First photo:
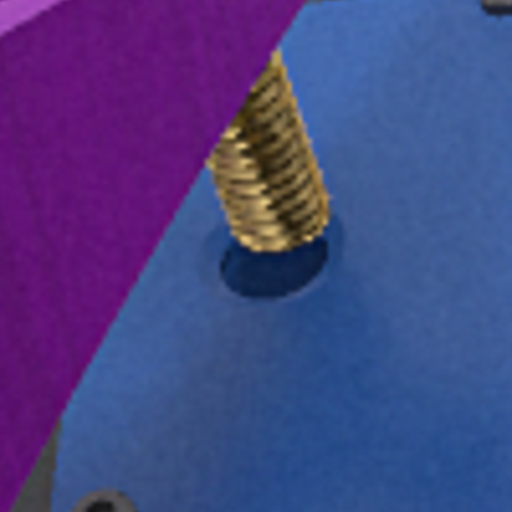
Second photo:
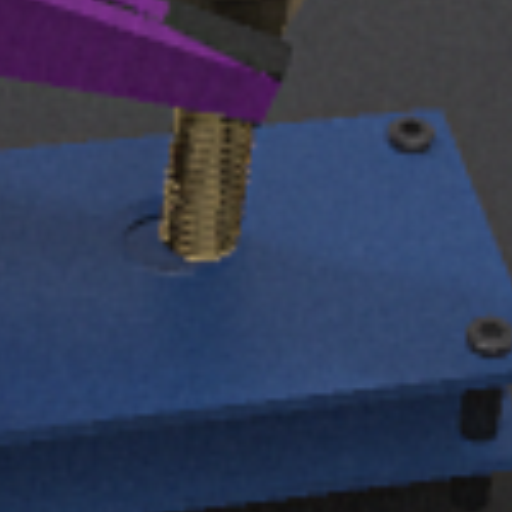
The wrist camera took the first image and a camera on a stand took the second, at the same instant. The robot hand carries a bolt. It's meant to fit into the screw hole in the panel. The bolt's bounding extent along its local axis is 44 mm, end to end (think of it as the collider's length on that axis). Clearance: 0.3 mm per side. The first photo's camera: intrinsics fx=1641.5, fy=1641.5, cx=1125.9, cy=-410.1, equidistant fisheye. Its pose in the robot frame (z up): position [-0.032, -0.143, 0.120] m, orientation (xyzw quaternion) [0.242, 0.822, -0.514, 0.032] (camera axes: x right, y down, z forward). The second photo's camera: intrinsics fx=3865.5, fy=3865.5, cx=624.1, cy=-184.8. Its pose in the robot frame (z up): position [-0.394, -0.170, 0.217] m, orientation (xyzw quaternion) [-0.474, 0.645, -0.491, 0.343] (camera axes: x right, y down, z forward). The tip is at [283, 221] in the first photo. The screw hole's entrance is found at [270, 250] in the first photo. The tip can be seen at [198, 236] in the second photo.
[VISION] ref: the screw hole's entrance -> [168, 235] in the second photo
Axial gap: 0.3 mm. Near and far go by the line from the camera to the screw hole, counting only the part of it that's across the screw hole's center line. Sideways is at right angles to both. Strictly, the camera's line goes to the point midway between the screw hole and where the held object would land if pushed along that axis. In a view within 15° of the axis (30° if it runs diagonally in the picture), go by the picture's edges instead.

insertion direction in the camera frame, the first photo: [0.01, 0.92, 0.38]
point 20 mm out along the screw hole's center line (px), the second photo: [178, 106]
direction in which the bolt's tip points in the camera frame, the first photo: [0.01, 0.94, 0.34]
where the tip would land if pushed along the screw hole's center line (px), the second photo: [198, 238]
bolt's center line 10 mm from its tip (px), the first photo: [252, 136]

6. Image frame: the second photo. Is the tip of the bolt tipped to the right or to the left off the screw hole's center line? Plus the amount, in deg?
left, 2.4°

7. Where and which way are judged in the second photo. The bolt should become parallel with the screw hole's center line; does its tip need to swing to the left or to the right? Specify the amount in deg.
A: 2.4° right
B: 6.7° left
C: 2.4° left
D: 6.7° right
A
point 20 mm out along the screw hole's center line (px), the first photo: [202, 79]
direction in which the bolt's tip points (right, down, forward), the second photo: [-0.16, 0.82, 0.55]

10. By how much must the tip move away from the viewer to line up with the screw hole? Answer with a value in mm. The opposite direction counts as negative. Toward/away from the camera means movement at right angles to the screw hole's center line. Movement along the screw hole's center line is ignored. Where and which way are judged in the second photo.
0.3
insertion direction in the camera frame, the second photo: [-0.12, 0.82, 0.56]
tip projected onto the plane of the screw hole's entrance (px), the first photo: [284, 223]

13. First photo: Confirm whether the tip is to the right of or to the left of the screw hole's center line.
right

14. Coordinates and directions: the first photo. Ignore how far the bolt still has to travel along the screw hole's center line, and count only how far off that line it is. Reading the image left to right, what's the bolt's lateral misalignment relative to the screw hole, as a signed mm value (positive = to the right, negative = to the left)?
+2.2 mm
